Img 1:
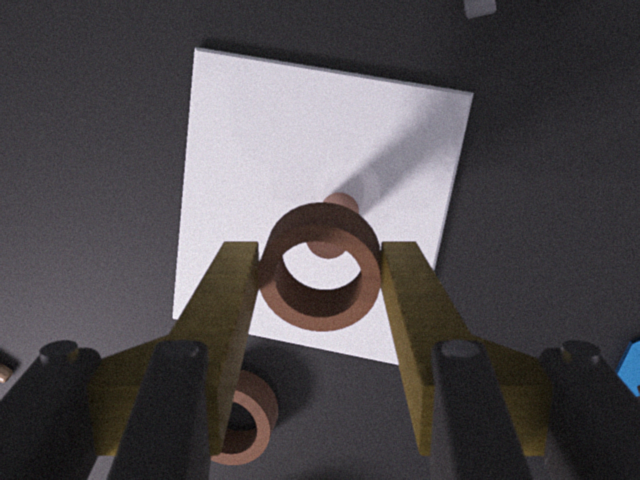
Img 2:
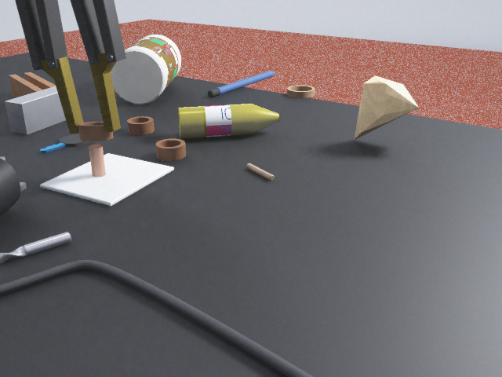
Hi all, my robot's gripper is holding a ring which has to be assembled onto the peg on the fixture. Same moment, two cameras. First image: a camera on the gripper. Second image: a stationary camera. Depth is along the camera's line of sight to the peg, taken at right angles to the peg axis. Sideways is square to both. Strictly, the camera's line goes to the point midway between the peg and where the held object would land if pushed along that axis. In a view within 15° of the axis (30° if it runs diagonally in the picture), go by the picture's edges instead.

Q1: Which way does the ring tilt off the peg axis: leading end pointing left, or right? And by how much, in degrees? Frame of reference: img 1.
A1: left, 6°
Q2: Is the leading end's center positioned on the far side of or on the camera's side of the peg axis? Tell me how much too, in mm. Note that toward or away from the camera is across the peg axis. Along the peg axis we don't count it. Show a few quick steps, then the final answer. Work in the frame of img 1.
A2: Img 1: leading end at (323, 254), peg at (327, 237)
Img 2: leading end at (96, 138), peg at (95, 146)
Let g be the gap along the axis, d the offset away from img 1's camera, and s the offset to the right in img 1
s ≈ 0.6 mm
In img 1 it looks 3.6 mm out along the axis: 0.32 g + 0.95 d - 0.01 s = 3.6
In img 2 it looks 5.7 mm out along the axis: 0.95 g + 0.17 d + 0.28 s = 5.7
Solving: g = 5.5 mm, d = 2.0 mm
Final answer: far side, 2.0 mm
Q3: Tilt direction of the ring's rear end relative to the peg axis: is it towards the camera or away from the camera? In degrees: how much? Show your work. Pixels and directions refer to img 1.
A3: Leading end at (323, 254)
10 mm back along its center line: (319, 277)
If it were straight, that would be at (316, 269)
The difference has a component of 6.1 px away from the camera
At about 4.59 px/mm, that's 6.1 / 4.59 = 1.3 mm
Its rear end leans asin(1.3 / 10) = 7° that way, so its leading end points towards the camera
Final answer: away, 7°
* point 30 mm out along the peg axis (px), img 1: (304, 287)
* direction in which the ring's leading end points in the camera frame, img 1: [0.09, -0.45, 0.89]
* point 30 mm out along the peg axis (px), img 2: (90, 107)
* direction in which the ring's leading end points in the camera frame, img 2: [0.00, 0.97, 0.24]
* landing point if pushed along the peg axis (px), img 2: (97, 145)
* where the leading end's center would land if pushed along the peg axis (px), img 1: (326, 246)
